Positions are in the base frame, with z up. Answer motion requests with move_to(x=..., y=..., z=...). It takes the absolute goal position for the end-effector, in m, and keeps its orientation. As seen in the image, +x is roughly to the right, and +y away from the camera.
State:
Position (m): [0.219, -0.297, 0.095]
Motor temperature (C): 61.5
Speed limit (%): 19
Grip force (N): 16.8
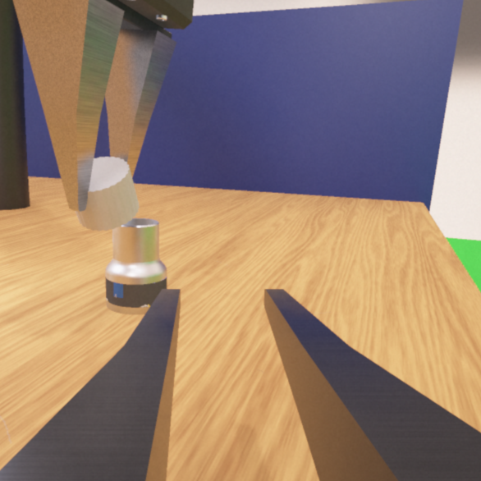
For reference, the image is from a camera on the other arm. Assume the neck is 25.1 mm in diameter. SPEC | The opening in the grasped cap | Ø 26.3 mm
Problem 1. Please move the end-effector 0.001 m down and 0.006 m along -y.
move_to(x=0.219, y=-0.303, z=0.094)
